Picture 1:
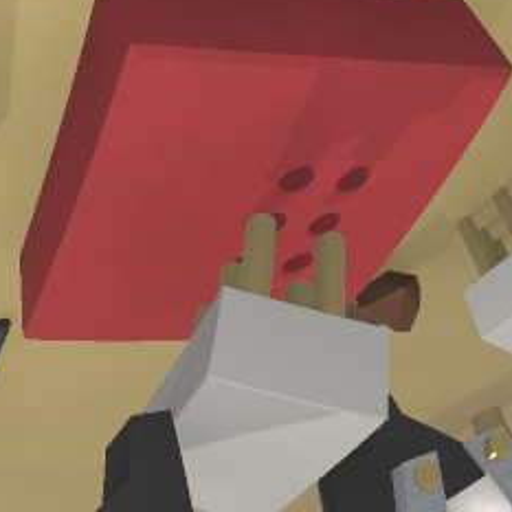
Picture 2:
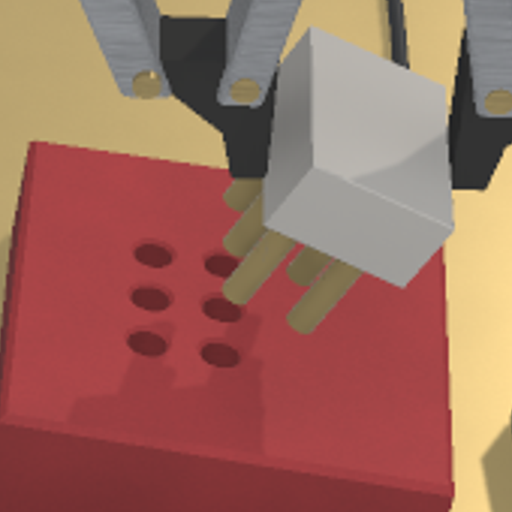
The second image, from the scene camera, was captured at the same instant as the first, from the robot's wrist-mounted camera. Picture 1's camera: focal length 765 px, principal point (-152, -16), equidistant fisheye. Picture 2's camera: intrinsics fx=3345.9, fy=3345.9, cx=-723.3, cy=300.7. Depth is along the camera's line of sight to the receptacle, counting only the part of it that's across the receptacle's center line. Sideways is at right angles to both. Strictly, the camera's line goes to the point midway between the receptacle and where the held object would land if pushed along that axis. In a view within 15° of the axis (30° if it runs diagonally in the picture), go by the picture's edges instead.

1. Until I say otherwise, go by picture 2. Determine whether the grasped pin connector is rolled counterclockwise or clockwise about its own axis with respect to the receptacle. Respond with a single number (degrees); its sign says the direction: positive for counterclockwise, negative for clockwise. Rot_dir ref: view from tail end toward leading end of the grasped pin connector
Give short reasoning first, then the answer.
Across its leading end, its midline runs from (226, 243) to (307, 279)
Matched to the receptacle, that would run from (226, 242) to (307, 280)
So it's rolled about 1° counterclockwise
So: +1
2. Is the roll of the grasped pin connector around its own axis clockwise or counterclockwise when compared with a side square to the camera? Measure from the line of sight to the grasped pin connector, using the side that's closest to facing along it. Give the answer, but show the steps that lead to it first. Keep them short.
Across its leading end, its midline runs from (226, 243) to (307, 279)
Square to the camera, that would run from (229, 233) to (304, 290)
So it's rolled about 24° counterclockwise
So: Counterclockwise
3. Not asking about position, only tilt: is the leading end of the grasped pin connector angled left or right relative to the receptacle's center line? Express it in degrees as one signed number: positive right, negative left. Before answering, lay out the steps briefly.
Leading end at (267, 261)
30 mm back along its center line: (369, 139)
If it were straight, that would be at (304, 117)
The difference has a component of 68.4 px right
At about 6.48 px/mm, that's 68.4 / 6.48 = 10.6 mm
Its tail end leans asin(10.6 / 30) = 21° that way, so its leading end points left
So: -21
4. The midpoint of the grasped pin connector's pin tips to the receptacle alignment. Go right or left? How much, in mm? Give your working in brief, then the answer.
Leading end at (267, 261), receptacle at (186, 301)
Gap along the axis ≈ 12.3 mm
Pushed straight in, it lands at (252, 317)
Its miss has a component of 67.6 px right
Scale that way ≈ 6.11 px/mm
Offset = 67.6 / 6.11 = 11.1 mm
So: Left, 11.1 mm
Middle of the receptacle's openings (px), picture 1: (299, 227)
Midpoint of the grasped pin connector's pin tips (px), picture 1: (267, 280)
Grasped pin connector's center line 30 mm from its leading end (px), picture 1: (244, 440)
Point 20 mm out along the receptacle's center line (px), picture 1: (329, 321)
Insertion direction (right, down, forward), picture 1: [0.11, -0.57, 0.82]
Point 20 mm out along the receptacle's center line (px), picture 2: (209, 209)
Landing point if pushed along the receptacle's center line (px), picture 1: (250, 222)
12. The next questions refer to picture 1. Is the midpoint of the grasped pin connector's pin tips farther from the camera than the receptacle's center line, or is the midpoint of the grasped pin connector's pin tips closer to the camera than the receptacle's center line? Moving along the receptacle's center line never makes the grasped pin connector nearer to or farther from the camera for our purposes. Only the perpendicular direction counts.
Closer
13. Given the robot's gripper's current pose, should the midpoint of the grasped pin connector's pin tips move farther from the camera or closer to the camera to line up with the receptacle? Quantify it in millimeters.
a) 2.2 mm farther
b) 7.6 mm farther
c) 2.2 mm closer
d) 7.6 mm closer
b
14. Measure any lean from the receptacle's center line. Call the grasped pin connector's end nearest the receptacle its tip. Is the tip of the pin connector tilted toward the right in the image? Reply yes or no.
yes
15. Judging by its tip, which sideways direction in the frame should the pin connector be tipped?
Left
